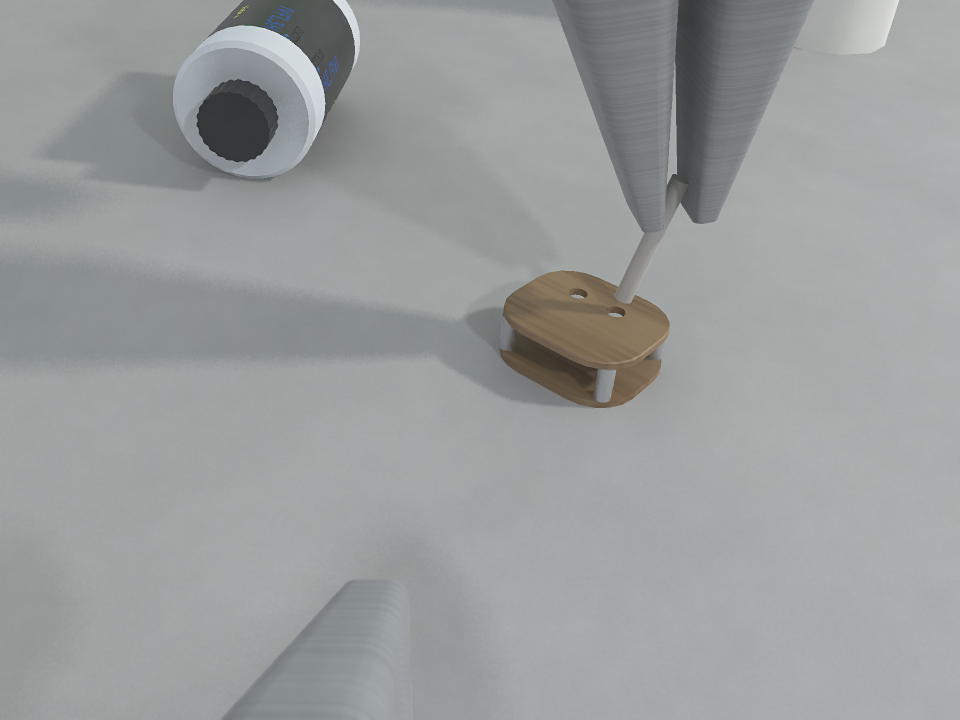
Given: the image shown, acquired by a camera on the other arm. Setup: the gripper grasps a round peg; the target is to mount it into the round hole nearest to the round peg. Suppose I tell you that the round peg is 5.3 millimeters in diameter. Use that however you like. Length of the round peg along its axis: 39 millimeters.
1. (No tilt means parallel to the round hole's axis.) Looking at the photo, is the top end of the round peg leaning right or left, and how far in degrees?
Right, 13.4°
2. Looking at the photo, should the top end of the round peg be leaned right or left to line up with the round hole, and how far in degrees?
Left, 13.4°
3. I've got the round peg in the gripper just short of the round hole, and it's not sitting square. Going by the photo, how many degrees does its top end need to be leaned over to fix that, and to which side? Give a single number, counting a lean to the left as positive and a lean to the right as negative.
13.4°
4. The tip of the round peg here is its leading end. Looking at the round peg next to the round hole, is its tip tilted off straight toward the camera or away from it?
Its tip is tilted off toward the camera.
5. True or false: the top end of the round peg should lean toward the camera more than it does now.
True
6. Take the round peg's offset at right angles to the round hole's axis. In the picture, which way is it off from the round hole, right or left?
right
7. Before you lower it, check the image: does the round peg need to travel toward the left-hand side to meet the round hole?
Yes
